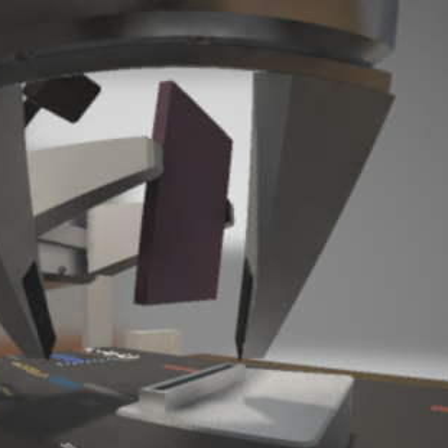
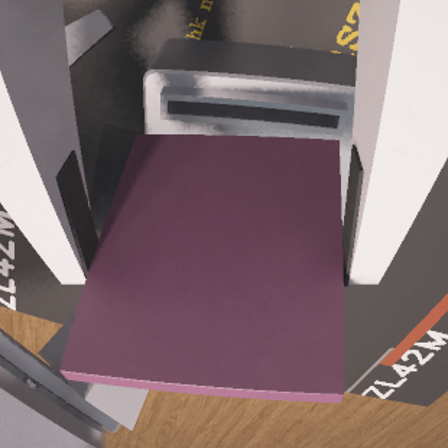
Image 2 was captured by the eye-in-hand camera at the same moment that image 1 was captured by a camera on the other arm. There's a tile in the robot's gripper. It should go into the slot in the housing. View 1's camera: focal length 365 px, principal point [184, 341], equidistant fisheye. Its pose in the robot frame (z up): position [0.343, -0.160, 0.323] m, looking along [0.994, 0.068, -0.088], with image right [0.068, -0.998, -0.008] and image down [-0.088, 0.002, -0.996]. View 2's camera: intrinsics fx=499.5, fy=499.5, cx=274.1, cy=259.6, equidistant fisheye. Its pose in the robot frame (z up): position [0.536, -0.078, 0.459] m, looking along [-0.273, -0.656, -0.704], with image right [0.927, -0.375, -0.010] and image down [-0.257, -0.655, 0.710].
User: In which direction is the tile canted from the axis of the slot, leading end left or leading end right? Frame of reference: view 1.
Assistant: Left
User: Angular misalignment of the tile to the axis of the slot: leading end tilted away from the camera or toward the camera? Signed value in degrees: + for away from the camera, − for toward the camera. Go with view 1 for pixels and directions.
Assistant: 7
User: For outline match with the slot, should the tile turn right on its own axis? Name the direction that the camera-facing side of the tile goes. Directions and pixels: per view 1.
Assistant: No
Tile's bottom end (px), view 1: [182, 301]
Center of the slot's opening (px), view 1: [201, 375]
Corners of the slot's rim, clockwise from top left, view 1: [149, 388], [228, 364], [238, 365], [162, 390]
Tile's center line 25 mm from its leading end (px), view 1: [188, 240]
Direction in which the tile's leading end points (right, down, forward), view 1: [-0.11, 0.97, 0.20]
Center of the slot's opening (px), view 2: [253, 113]
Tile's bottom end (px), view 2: [236, 141]
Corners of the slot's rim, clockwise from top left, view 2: [167, 100], [339, 116], [337, 129], [167, 113]
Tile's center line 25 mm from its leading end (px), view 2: [226, 199]
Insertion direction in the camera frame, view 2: [0.01, -0.71, 0.70]
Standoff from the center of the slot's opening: 30.9 mm
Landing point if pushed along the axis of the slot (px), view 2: [242, 97]
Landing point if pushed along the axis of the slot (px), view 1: [182, 375]
